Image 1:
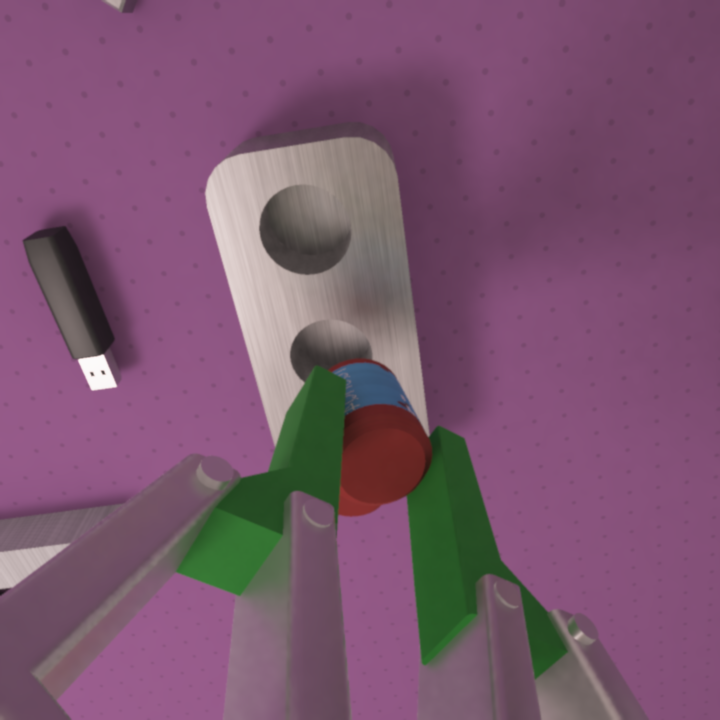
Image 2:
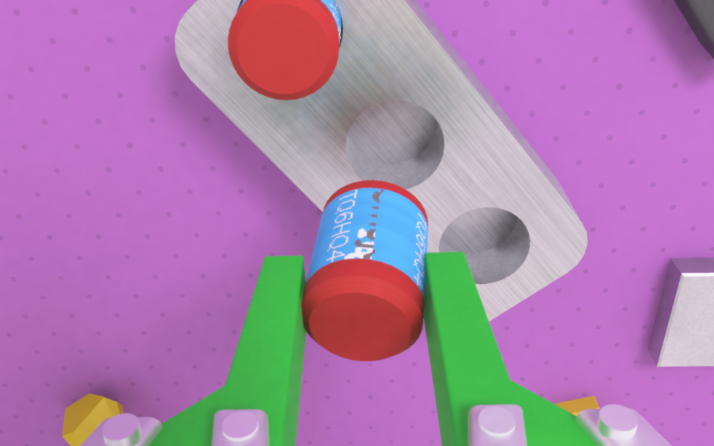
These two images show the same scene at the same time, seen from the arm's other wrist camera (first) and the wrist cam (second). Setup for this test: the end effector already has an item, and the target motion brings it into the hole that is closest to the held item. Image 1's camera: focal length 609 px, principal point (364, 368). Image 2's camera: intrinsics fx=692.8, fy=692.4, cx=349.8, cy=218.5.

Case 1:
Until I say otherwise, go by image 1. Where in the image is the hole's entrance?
(331, 356)

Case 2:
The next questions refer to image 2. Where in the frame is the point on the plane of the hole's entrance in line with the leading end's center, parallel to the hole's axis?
(373, 168)

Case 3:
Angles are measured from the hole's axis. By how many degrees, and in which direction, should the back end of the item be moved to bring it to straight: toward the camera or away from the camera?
9.1°, toward the camera

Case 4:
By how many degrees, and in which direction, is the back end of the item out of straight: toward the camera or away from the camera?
9.1°, away from the camera

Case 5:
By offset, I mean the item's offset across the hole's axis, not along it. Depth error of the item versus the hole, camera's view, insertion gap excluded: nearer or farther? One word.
farther

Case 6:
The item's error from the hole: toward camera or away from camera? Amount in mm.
Away from camera, 4.8 mm.

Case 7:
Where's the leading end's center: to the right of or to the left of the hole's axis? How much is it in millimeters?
Left, 5.5 mm

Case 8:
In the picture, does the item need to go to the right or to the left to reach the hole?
It needs to go to the right.

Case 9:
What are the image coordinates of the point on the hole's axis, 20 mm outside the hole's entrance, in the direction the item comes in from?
(400, 187)

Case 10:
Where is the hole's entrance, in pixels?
(395, 147)

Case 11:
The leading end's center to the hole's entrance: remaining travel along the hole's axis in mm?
22.8 mm

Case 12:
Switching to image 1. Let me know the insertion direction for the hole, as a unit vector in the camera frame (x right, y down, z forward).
[0.00, -0.50, 0.87]

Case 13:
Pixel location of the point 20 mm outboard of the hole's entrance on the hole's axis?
(327, 396)

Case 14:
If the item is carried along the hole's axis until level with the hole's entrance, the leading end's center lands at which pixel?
(356, 350)

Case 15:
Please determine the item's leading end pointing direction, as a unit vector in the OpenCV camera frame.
[-0.18, -0.42, 0.89]

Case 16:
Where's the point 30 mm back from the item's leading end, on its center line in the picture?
(381, 466)

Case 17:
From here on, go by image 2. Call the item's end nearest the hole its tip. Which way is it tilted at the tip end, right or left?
right

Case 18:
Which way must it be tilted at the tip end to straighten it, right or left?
left

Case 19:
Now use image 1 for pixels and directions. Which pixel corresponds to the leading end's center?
(355, 396)

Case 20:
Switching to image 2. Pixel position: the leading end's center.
(375, 216)

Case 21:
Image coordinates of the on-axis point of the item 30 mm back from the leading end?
(359, 327)

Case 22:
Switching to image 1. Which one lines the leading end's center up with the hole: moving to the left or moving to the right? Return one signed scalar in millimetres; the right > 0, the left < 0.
-6.8

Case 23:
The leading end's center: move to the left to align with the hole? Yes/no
Yes
